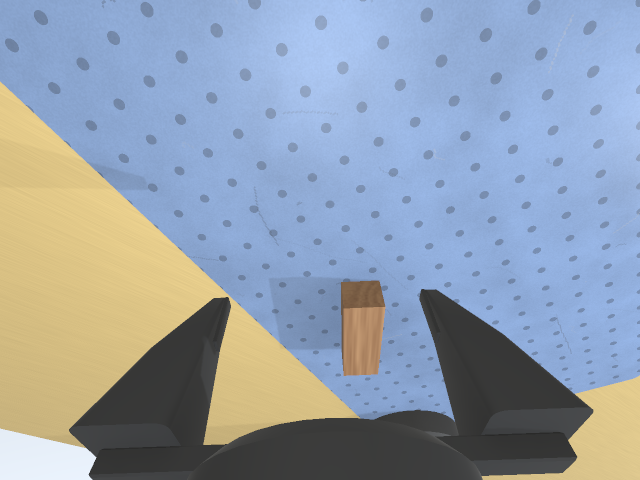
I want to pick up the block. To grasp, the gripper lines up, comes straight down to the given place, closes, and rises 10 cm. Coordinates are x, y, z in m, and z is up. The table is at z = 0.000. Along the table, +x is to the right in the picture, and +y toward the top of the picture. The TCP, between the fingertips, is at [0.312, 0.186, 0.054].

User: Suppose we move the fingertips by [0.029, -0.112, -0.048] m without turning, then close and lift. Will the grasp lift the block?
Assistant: No

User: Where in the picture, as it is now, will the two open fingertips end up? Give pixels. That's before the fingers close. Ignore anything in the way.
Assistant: [313, 361] and [415, 357]

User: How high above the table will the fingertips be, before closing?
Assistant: 0.005 m
